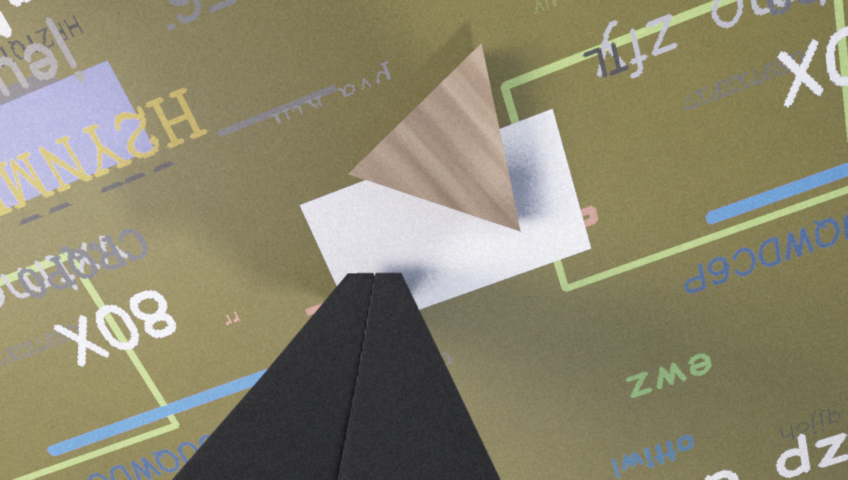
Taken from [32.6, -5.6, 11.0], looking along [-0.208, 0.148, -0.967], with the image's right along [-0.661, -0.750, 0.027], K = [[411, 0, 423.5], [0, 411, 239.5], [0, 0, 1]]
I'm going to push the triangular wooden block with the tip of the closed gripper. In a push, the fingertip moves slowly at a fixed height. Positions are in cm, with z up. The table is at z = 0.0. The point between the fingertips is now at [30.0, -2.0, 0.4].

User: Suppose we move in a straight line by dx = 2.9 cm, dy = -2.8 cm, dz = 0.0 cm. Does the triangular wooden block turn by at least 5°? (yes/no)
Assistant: yes

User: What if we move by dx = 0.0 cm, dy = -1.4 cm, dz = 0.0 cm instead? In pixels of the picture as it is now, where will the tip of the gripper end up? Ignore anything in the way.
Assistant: [415, 260]
